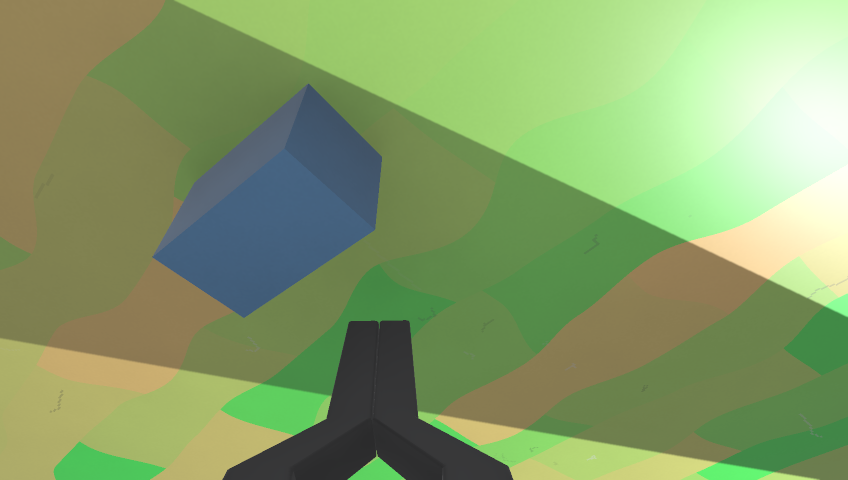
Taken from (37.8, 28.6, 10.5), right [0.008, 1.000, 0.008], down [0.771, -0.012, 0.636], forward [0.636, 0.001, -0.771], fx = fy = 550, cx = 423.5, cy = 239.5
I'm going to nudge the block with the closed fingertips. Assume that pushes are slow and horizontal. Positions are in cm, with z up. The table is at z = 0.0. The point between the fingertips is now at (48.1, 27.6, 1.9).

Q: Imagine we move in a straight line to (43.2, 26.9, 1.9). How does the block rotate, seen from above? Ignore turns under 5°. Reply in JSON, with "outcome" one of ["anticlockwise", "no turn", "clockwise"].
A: {"outcome": "anticlockwise"}

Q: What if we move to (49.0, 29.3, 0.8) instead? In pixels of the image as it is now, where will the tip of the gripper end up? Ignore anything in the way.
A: (450, 331)
